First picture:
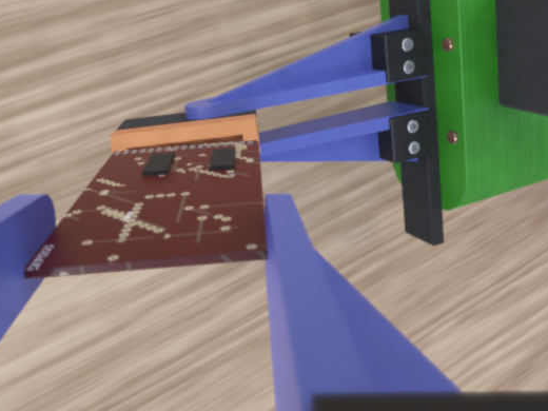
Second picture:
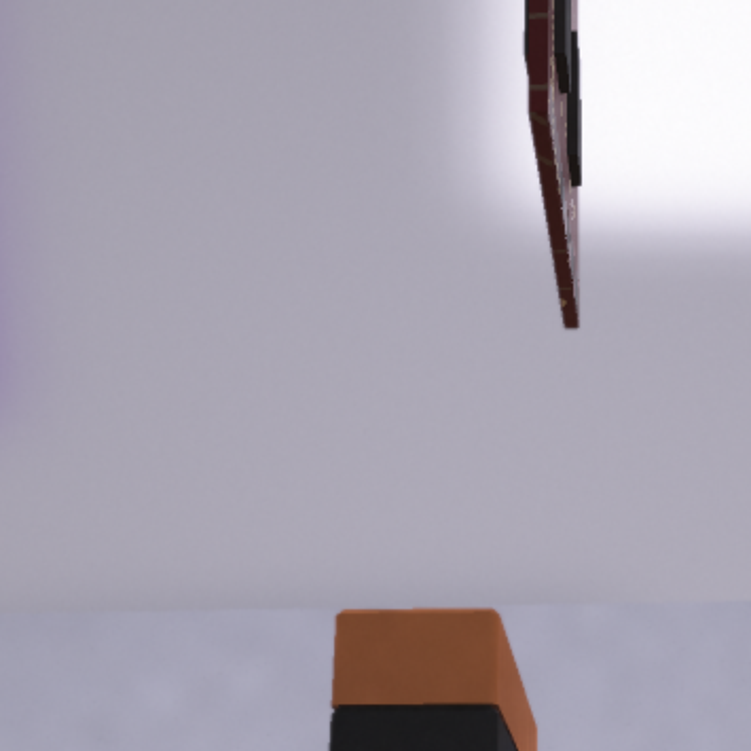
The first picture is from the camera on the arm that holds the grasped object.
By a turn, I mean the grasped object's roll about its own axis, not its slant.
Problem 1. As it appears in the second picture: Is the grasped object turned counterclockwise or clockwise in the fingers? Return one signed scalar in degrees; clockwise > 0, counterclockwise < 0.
5
